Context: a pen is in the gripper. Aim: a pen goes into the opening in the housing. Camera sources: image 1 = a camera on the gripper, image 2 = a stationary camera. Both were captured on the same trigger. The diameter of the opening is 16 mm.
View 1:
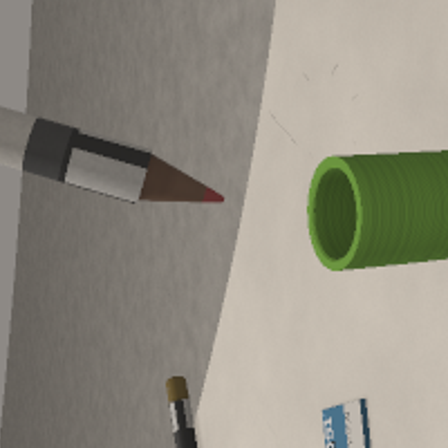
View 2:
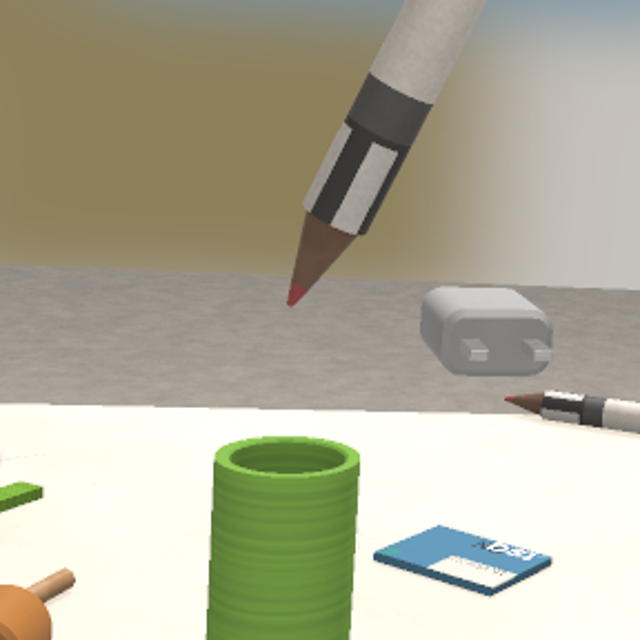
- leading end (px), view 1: (223, 199)
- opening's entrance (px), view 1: (333, 213)
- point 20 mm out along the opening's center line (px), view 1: (230, 219)
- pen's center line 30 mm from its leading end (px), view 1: (51, 150)
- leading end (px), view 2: (289, 305)
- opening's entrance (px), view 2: (288, 455)
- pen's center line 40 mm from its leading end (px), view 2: (423, 44)
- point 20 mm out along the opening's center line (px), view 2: (295, 315)
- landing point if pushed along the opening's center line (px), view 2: (281, 464)
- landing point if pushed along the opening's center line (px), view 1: (340, 193)
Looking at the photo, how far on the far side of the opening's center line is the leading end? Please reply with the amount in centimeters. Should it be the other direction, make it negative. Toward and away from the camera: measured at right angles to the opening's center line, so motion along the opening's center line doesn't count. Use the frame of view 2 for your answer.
-0.4
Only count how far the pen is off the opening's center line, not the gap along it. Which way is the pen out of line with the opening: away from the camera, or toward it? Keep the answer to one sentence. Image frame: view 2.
It is out of line toward the camera.
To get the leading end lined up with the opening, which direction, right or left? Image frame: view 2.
right
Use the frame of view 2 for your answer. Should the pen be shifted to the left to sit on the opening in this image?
No
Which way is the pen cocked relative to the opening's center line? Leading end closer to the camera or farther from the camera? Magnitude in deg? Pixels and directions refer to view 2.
farther, 9°
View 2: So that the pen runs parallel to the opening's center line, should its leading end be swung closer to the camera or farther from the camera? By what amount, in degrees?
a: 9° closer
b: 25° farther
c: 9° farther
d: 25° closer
a
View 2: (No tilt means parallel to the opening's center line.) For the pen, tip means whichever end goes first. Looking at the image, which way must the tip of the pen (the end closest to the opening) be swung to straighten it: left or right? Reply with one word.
right
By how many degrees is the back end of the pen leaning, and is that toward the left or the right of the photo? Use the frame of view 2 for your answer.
23°, toward the right.
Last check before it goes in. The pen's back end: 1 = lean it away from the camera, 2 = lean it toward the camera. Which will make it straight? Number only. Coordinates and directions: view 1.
2
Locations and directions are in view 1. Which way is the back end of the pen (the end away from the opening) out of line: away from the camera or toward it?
Away from the camera
